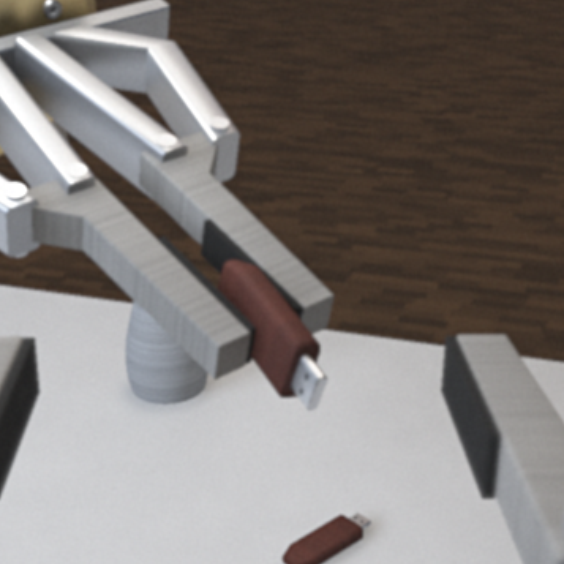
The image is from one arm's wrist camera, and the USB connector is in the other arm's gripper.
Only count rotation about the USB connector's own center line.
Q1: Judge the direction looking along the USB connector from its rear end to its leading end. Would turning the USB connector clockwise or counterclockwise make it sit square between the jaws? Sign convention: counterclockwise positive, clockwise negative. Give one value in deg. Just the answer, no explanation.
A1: -14
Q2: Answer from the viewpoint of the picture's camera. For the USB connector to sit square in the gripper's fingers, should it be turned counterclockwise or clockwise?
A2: counterclockwise
